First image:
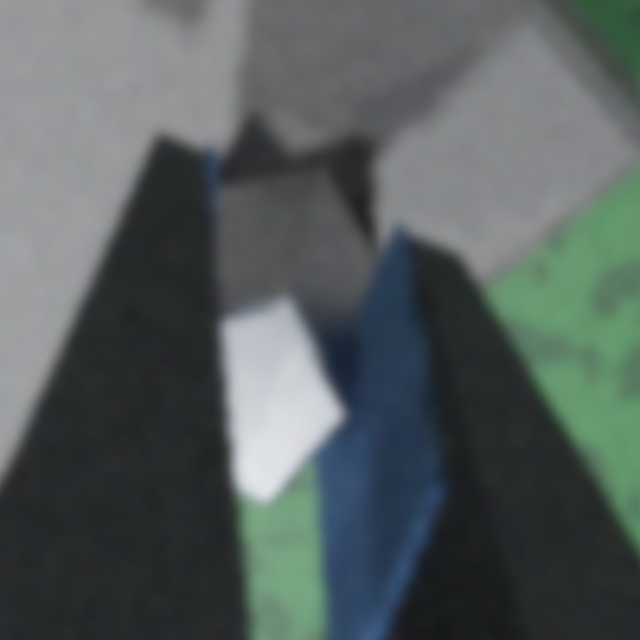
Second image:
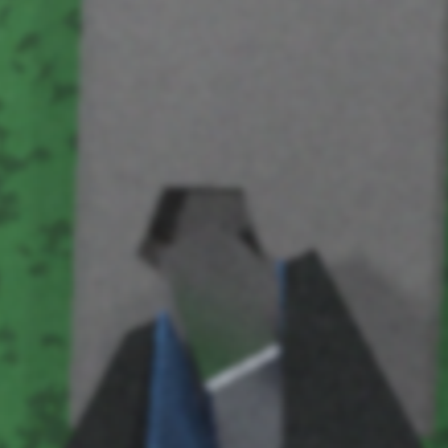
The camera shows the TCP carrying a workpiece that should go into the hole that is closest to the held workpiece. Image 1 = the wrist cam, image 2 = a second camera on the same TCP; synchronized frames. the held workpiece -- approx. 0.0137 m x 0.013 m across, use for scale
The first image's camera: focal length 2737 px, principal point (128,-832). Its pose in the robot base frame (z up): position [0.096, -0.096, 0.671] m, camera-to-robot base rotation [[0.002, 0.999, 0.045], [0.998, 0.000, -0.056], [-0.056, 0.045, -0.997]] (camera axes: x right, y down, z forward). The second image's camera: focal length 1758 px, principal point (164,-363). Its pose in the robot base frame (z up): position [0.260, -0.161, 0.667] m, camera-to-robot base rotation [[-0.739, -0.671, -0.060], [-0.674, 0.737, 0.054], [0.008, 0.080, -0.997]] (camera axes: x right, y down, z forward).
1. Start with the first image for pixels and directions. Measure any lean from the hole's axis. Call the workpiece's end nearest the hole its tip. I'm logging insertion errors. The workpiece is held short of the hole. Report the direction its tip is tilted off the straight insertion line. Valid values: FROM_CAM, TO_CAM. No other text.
FROM_CAM

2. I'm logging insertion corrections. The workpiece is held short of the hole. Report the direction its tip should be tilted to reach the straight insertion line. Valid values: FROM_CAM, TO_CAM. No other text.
TO_CAM

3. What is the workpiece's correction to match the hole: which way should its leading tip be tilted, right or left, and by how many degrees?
Left, 5 degrees

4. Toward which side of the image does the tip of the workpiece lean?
Right

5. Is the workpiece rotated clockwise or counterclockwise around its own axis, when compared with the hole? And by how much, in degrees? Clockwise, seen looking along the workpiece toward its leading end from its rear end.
27 degrees counterclockwise
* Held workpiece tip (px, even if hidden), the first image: (288,249)
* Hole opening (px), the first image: (292,205)
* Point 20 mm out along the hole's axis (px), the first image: (293,319)
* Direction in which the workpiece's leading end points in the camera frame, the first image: [0.15, 0.08, 0.99]
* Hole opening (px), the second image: (201,241)
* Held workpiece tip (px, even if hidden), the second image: (207,273)
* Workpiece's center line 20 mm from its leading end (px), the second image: (241,353)
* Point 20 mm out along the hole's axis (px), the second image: (206,313)
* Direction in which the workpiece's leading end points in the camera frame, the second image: [-0.16, -0.09, 0.98]
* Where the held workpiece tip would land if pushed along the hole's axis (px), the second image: (205,241)
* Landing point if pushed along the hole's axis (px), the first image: (287,200)
